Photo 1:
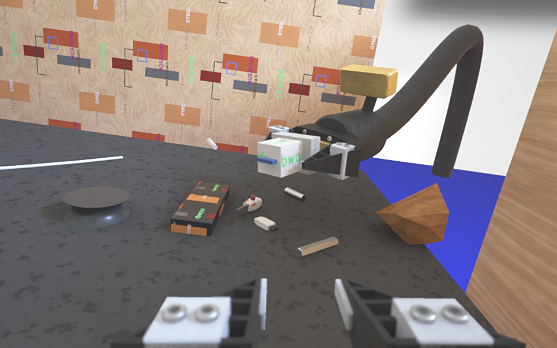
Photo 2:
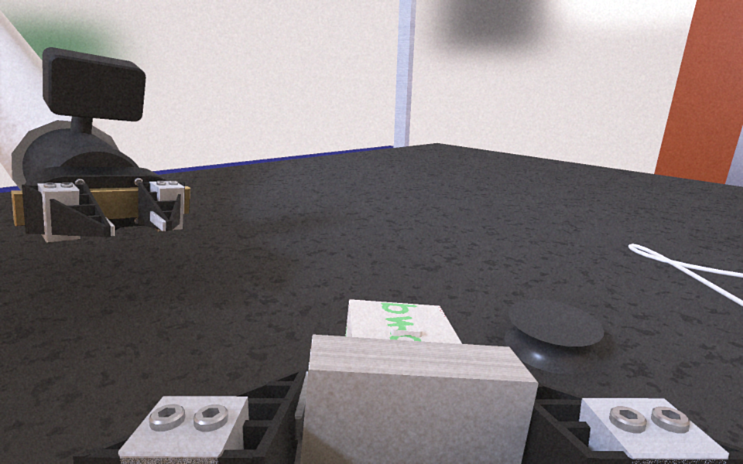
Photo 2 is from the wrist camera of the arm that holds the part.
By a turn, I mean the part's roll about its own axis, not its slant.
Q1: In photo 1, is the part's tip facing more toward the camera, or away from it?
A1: Toward
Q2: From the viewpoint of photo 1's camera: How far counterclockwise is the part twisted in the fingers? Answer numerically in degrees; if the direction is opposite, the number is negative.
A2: 6
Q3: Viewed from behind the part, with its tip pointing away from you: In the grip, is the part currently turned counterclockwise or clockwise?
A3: Clockwise
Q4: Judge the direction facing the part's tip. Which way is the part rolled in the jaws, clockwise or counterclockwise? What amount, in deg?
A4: 6° counterclockwise
